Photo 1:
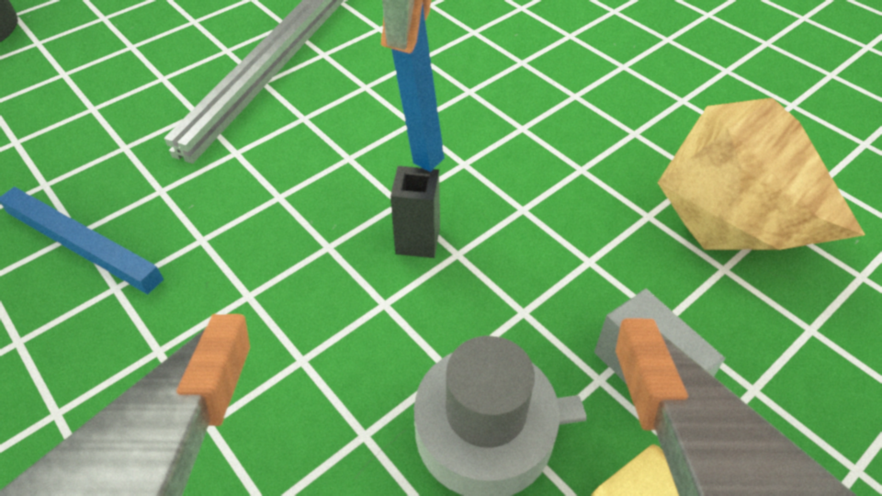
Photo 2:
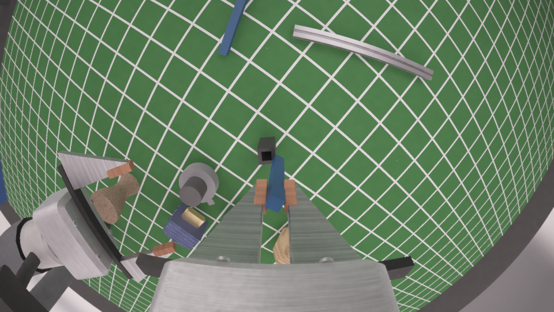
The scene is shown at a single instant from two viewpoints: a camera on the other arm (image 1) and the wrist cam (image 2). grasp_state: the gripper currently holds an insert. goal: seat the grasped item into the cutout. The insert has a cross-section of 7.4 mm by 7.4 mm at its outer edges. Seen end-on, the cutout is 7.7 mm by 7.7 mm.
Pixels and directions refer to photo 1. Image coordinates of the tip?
[428, 160]
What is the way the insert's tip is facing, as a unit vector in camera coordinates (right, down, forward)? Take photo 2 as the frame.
[0.02, -0.28, 0.96]
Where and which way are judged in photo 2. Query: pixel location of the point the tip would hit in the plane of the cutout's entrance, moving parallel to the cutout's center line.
[277, 159]
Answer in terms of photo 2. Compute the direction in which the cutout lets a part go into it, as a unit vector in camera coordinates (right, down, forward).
[0.01, -0.38, 0.93]
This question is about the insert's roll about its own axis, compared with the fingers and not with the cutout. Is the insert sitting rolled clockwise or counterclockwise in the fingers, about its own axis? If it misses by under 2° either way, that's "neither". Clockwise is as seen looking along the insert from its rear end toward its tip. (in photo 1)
Clockwise
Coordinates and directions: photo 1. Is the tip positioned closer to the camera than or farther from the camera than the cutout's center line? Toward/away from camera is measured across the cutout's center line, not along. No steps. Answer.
Farther
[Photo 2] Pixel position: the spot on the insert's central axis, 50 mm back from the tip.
[276, 185]
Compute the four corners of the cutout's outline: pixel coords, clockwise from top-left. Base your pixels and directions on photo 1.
[405, 173], [428, 175], [425, 192], [401, 189]
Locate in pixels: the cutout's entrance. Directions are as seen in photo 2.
[266, 156]
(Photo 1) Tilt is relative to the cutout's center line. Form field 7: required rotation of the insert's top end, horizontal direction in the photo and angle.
Right, 6°
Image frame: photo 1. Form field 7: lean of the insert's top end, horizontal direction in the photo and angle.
Left, 6°
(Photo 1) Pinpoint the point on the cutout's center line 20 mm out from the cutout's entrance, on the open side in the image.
[413, 135]
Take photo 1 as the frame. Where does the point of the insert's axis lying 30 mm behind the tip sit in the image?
[416, 86]
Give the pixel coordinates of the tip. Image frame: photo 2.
[277, 160]
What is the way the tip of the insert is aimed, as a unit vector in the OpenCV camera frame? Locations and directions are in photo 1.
[0.11, 0.64, 0.76]
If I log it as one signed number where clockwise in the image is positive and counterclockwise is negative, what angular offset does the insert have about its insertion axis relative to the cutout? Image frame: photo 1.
31°
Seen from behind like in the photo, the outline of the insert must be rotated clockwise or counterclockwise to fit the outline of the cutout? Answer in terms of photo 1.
counterclockwise
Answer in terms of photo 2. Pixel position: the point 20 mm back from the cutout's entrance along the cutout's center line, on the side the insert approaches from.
[265, 166]
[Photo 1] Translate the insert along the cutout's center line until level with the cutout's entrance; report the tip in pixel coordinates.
[428, 164]
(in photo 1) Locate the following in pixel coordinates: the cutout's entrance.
[415, 182]
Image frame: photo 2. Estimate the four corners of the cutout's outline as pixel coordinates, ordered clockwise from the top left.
[261, 152], [271, 151], [271, 160], [262, 161]
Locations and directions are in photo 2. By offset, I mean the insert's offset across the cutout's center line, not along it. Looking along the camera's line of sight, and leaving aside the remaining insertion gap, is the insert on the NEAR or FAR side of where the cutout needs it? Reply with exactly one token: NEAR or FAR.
FAR
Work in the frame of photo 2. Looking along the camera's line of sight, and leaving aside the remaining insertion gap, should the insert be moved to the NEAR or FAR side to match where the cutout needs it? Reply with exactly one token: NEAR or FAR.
NEAR
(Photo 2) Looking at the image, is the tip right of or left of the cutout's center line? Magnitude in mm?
Right, 9 mm
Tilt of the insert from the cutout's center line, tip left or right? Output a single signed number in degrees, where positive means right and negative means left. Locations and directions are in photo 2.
1
